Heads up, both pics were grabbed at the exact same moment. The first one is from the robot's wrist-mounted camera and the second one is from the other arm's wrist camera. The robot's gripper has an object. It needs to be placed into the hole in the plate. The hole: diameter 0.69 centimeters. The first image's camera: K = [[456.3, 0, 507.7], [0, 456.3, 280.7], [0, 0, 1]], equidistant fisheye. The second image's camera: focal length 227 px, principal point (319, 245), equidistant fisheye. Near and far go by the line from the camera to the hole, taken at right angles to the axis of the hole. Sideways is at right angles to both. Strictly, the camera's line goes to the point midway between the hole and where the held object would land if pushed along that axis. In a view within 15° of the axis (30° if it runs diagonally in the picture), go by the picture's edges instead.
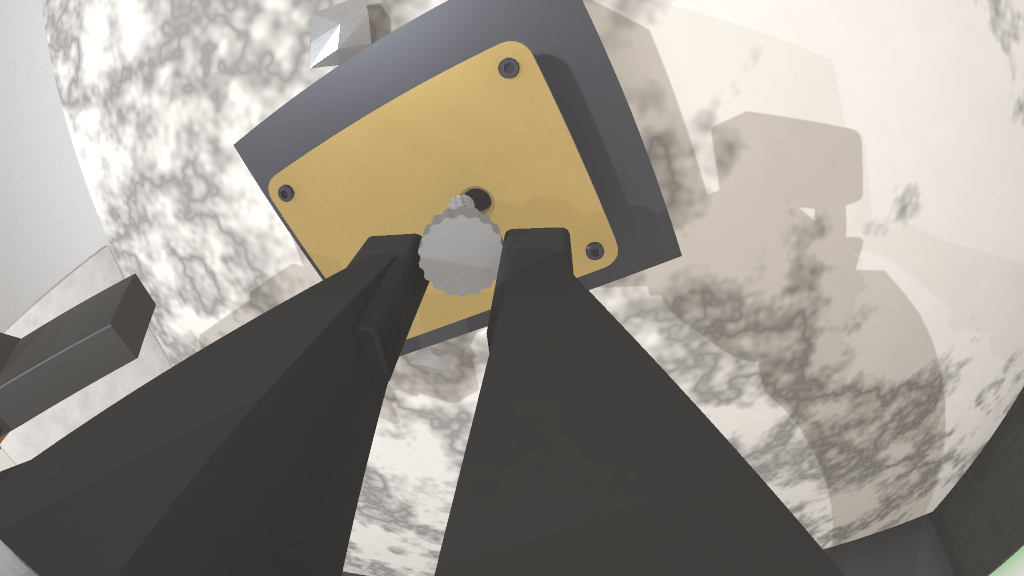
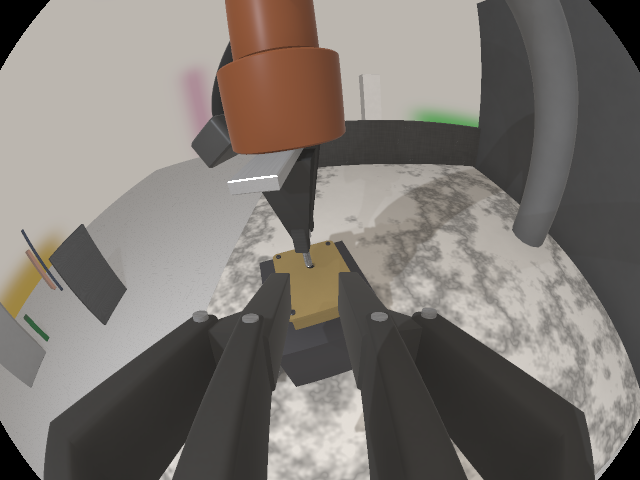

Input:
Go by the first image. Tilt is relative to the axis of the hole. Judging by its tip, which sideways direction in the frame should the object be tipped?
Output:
Right

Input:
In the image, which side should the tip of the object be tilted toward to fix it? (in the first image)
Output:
Right

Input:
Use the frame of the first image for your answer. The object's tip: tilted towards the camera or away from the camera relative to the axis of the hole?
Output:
Away

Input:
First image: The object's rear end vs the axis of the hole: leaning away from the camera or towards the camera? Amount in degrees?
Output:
Towards, 10°

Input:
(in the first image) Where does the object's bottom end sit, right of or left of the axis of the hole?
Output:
Left
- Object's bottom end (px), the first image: (461, 206)
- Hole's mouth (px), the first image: (476, 203)
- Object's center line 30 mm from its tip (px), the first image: (461, 255)
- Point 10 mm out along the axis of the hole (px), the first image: (469, 221)
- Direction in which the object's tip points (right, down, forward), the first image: [-0.10, -0.42, 0.90]
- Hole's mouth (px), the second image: (310, 264)
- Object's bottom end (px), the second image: (309, 265)
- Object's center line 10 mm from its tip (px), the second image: (306, 254)
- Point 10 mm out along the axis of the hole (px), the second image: (308, 255)
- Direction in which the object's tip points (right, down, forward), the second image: [0.18, 0.87, 0.46]
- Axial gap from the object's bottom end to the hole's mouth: 2.5 mm
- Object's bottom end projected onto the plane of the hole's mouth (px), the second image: (309, 267)
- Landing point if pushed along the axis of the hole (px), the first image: (463, 202)
